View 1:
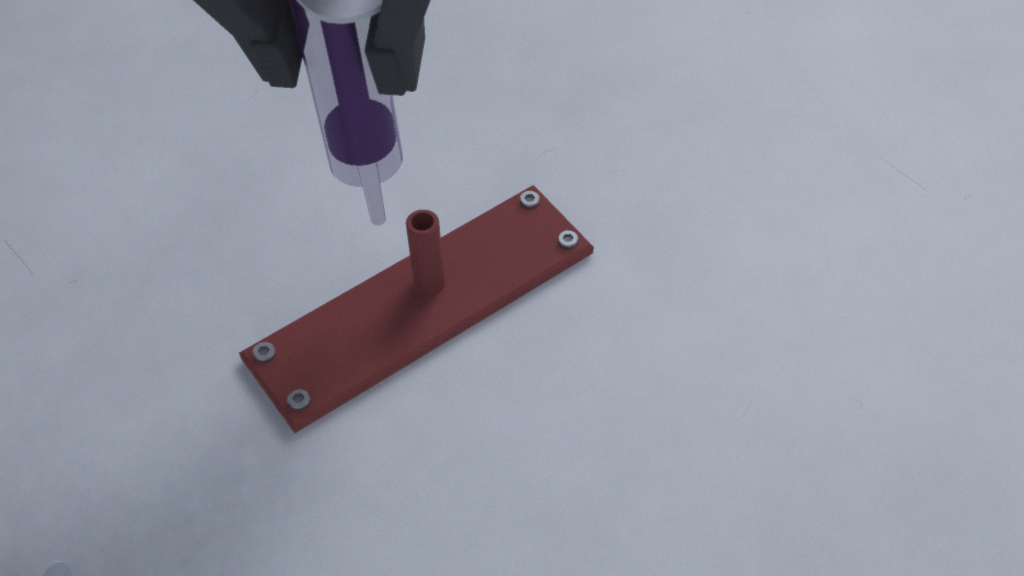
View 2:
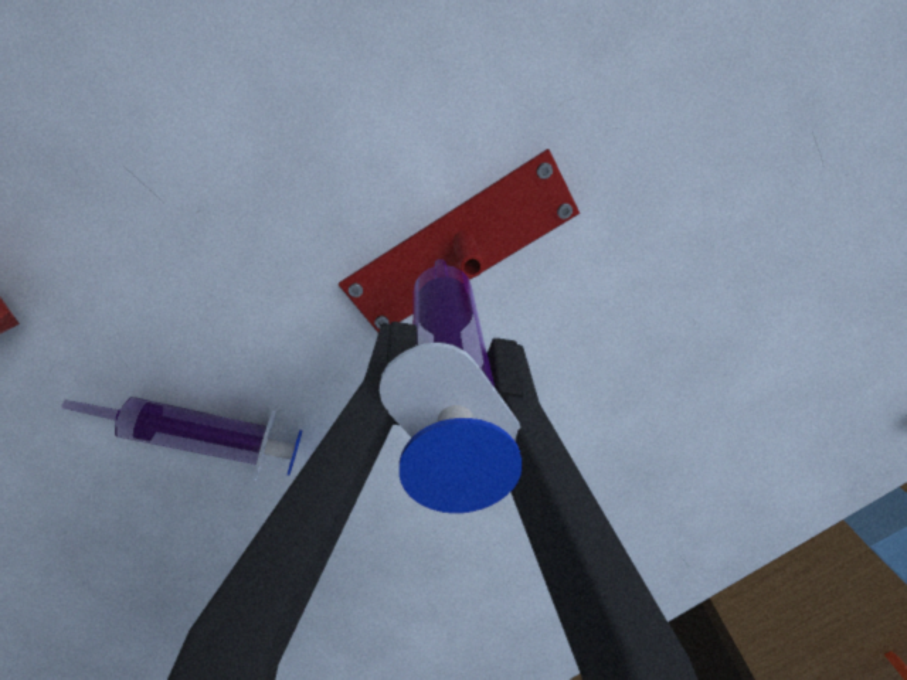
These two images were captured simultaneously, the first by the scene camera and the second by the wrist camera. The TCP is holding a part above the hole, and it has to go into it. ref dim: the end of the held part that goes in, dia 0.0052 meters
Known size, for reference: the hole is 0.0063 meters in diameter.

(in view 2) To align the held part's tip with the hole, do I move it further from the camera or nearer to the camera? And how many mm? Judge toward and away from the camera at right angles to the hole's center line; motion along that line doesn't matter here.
4.2 mm further
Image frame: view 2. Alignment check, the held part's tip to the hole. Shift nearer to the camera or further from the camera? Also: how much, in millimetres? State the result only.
4.2 mm further
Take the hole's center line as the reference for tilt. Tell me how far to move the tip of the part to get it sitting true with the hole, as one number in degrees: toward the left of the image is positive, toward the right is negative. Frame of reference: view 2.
2°
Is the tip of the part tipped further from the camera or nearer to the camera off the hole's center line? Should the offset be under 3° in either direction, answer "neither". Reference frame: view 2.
neither
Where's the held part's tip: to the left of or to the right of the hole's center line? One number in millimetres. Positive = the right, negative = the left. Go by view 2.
-11.2
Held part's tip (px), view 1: (378, 219)
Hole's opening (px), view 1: (422, 221)
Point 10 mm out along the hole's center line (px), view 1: (419, 197)
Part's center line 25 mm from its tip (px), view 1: (365, 158)
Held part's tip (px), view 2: (440, 264)
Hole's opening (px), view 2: (472, 266)
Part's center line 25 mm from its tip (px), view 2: (443, 293)
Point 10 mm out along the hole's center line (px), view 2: (475, 277)
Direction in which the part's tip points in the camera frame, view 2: [-0.06, -0.50, 0.86]
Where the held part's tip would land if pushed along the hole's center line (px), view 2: (440, 264)
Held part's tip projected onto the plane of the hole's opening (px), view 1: (378, 220)
